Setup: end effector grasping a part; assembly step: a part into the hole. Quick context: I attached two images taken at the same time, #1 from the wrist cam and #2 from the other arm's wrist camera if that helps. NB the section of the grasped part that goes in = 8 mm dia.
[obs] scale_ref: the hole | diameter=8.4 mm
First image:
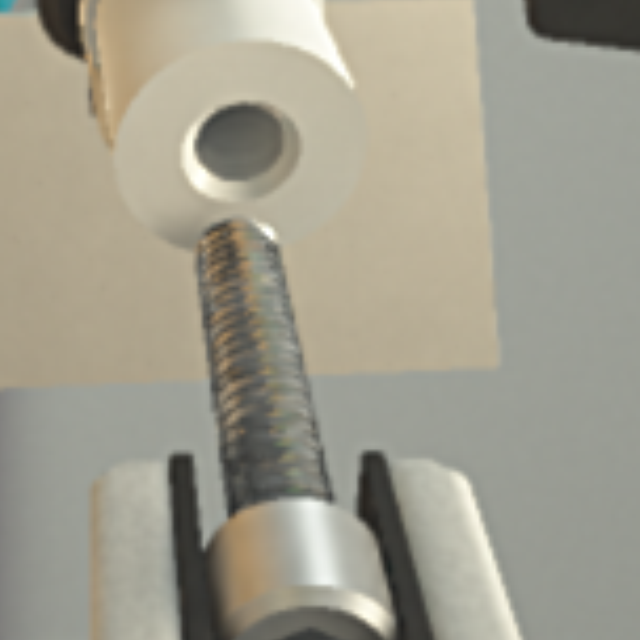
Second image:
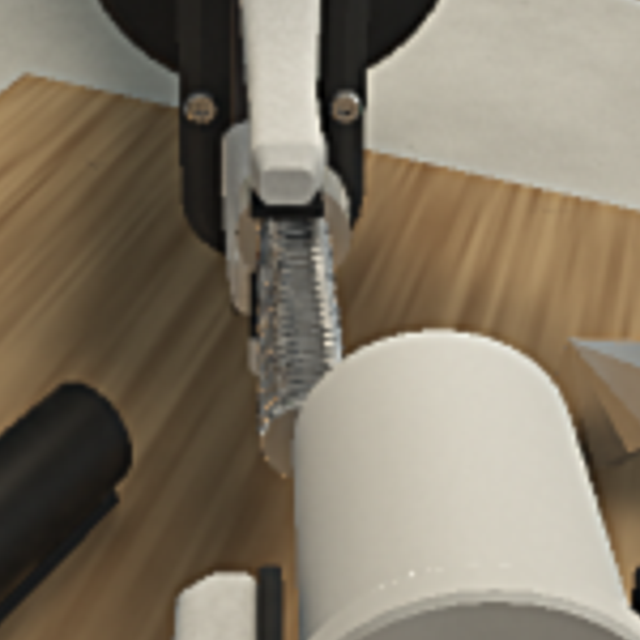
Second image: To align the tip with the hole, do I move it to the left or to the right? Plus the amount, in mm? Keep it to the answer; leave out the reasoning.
right, 10 mm
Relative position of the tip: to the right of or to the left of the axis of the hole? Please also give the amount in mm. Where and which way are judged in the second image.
left, 10 mm
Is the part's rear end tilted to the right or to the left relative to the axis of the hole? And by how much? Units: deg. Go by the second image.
left, 1 degree
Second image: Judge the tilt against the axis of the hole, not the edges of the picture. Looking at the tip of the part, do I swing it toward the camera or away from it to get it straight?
Away
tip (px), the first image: (236, 250)
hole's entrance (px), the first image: (241, 151)
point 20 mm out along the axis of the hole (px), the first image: (291, 321)
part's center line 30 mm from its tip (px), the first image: (288, 558)
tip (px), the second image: (305, 443)
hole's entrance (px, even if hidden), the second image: (431, 445)
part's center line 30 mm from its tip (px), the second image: (293, 238)
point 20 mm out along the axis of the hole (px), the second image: (404, 286)
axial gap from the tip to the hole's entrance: 0 mm
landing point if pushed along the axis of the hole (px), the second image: (305, 446)
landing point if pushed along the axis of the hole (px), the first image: (235, 247)
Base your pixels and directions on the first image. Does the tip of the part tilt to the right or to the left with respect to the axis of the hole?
right
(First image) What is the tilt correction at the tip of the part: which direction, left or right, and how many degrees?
Left, 3°
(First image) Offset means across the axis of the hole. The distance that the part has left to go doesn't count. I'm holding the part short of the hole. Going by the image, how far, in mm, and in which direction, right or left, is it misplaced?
3 mm, left
